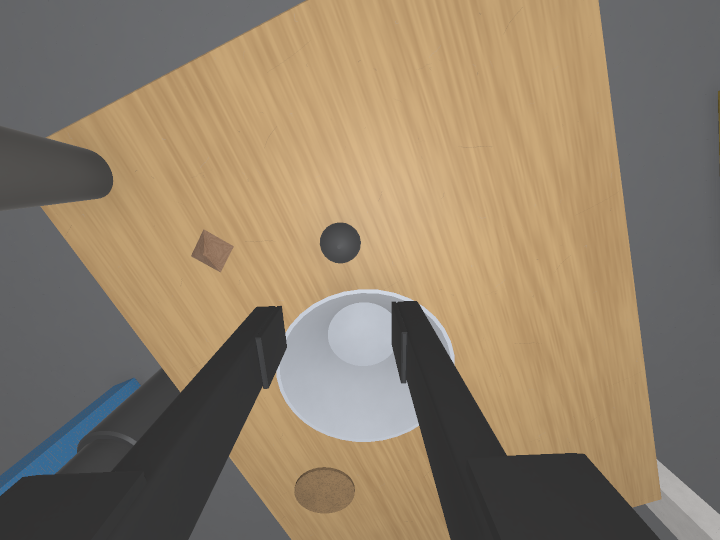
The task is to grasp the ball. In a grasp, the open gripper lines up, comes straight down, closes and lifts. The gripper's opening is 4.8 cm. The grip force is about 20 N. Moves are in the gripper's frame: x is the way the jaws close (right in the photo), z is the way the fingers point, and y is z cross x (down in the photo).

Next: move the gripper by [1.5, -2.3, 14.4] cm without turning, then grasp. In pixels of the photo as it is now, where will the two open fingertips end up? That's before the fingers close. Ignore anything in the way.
[336, 230] and [386, 229]

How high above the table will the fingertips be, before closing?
2.8 cm

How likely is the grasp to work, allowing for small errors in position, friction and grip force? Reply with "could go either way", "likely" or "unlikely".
unlikely

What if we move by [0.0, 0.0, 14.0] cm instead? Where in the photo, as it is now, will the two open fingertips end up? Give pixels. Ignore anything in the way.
[322, 256] and [372, 254]

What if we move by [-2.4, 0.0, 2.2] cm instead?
[250, 308] and [341, 304]

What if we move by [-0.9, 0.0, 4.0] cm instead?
[286, 294] and [366, 291]

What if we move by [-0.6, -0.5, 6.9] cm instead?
[301, 273] and [369, 270]

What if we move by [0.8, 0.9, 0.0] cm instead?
[304, 342] and [408, 338]

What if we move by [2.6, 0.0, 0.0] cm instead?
[343, 324] and [449, 320]

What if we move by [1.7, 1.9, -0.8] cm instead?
[322, 372] and [430, 368]

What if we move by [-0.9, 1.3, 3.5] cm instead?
[286, 317] and [367, 314]
